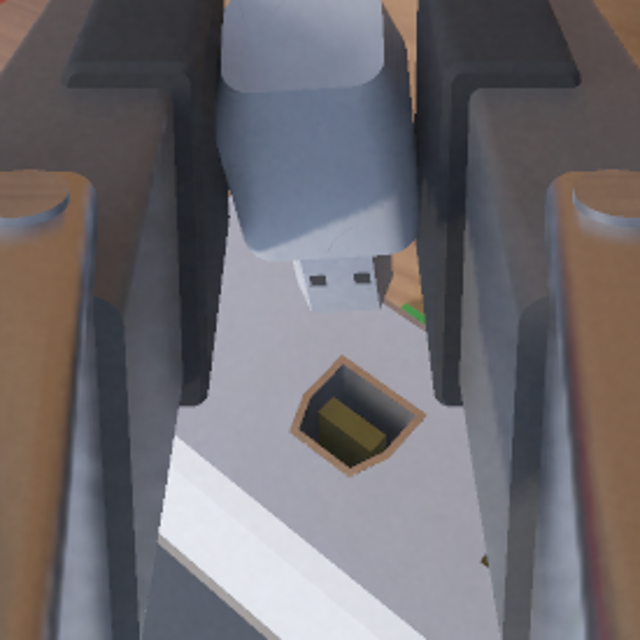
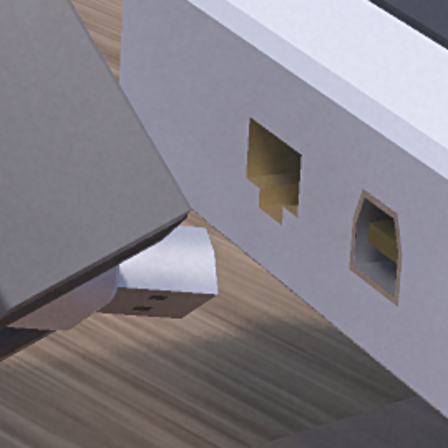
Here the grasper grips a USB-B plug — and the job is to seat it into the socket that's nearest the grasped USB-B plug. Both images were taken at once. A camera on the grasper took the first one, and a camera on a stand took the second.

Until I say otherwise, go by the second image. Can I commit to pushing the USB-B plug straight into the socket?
Not yet. Swing the USB-B plug's rear end 11° toward the bottom of the picture and 3° further from the camera, pivoting on its leading end. Roll it 40° clockwise, as seen from its rear end. Move the USB-B plug 1 mm further from the camera. Then slide it straight in.
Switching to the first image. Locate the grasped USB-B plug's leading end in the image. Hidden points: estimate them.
(345, 272)
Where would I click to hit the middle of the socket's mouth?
(351, 418)
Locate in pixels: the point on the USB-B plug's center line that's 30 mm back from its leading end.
(306, 60)
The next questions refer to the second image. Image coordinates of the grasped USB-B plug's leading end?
(198, 271)
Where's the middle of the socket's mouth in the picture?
(376, 244)
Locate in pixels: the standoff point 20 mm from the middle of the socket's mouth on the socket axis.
(200, 269)
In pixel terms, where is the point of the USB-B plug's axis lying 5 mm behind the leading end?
(153, 268)
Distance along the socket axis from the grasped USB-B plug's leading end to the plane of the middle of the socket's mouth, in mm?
21 mm
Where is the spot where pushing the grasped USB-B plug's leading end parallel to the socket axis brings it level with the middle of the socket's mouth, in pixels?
(380, 246)
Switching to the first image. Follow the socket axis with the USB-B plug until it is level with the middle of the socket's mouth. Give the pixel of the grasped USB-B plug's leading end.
(344, 414)
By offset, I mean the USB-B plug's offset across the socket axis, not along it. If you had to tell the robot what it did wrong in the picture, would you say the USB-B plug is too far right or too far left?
I'd say it's too far left.
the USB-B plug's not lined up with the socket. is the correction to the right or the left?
to the right
